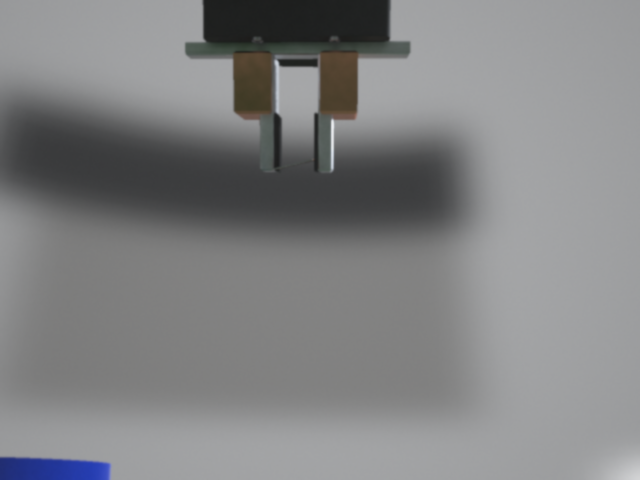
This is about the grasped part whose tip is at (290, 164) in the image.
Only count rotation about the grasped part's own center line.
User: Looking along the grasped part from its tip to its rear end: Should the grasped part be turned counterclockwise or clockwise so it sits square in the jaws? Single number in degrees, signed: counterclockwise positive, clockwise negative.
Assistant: -14
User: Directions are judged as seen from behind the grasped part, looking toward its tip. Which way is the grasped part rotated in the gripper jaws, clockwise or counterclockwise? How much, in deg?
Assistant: clockwise, 14 degrees
